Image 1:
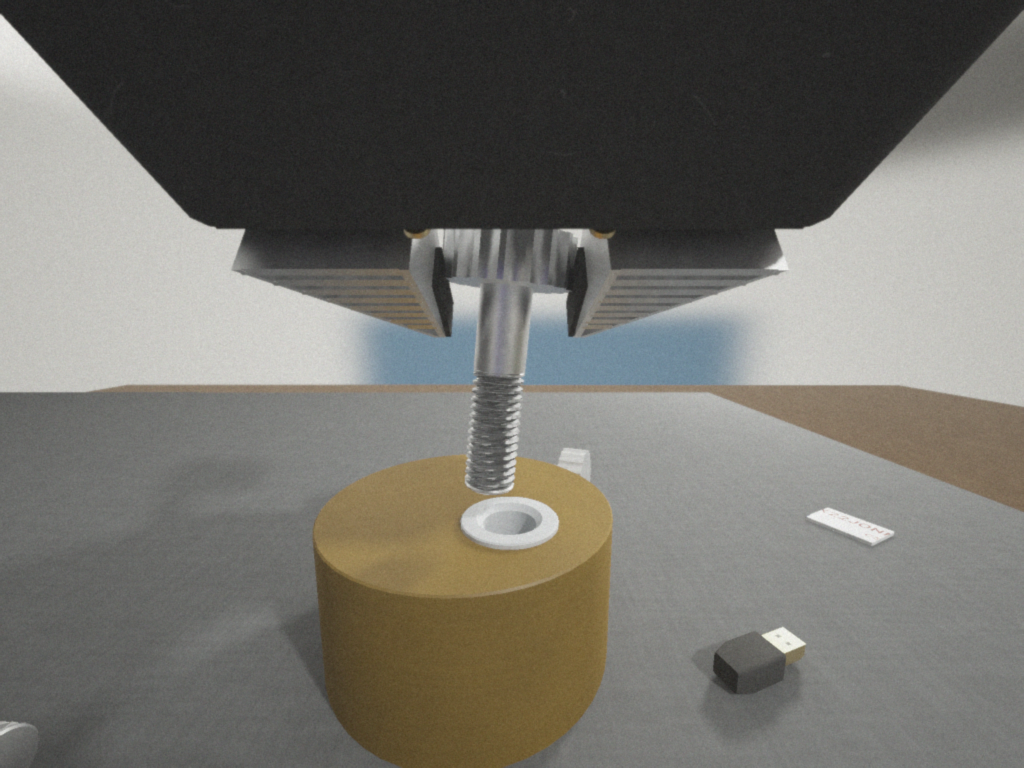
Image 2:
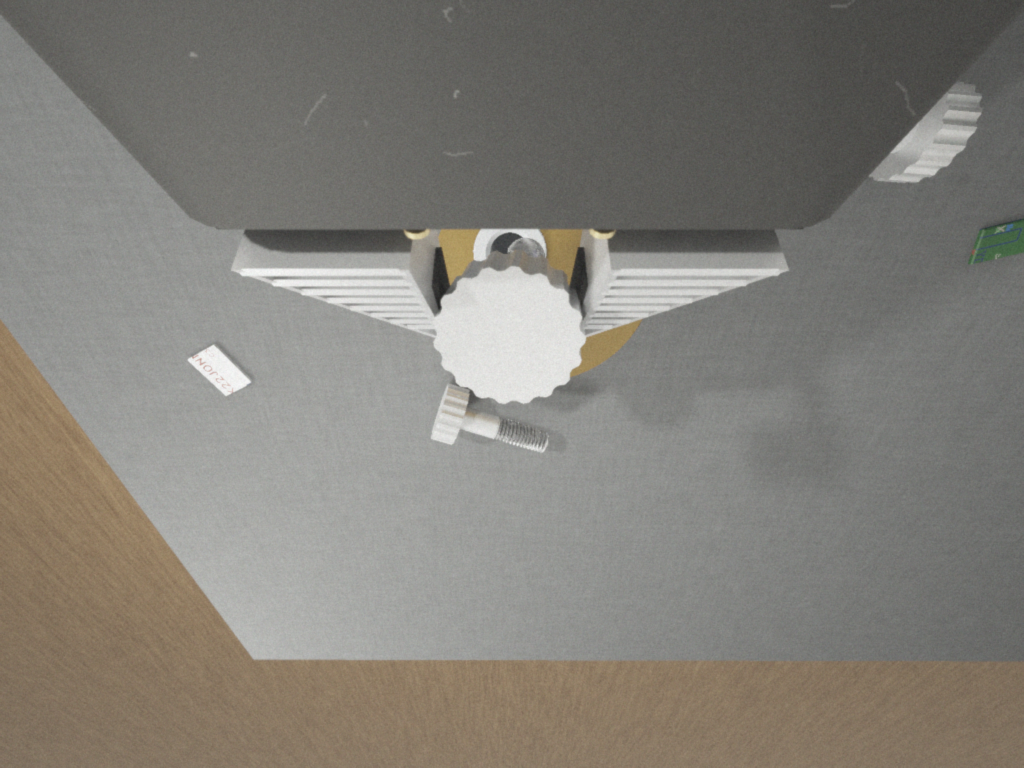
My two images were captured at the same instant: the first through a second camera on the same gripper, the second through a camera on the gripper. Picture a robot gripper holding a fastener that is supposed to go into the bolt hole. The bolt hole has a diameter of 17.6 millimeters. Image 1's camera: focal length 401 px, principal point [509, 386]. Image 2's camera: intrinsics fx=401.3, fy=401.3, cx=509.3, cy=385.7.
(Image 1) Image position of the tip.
[488, 485]

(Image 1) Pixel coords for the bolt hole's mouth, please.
[509, 517]

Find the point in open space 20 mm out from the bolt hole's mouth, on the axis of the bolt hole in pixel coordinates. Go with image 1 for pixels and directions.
[509, 459]

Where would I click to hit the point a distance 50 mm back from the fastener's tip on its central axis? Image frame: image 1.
[503, 326]

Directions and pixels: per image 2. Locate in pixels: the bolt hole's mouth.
[510, 254]

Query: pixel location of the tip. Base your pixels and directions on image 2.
[526, 256]

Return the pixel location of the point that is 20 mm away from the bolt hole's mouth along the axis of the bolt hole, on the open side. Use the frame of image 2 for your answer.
[510, 268]

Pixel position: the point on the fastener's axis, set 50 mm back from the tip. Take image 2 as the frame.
[516, 303]

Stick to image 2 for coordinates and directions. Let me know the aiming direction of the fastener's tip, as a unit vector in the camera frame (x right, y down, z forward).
[0.09, -0.55, 0.83]

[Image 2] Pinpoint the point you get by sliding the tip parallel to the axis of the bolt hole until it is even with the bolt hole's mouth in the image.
[525, 249]

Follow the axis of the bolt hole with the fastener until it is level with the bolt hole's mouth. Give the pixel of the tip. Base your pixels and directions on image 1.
[489, 520]

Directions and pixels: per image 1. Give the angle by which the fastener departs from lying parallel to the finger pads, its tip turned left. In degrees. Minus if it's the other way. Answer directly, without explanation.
5

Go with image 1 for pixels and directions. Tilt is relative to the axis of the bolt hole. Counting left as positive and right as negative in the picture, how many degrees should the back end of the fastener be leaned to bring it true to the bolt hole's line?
5°

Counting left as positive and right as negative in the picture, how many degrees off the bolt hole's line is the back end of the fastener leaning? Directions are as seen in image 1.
-5°

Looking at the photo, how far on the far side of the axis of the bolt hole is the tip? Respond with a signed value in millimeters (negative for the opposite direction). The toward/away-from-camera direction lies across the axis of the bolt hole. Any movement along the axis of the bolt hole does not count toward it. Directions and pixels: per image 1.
-2.1

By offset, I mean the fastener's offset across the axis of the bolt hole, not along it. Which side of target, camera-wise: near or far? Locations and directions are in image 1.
Near.

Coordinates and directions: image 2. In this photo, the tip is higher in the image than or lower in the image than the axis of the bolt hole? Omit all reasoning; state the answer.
Higher

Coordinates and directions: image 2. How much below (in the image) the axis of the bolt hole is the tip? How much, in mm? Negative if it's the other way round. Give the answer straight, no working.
-2.2

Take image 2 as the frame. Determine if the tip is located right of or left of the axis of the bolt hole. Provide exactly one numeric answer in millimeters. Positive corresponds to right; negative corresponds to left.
6.5
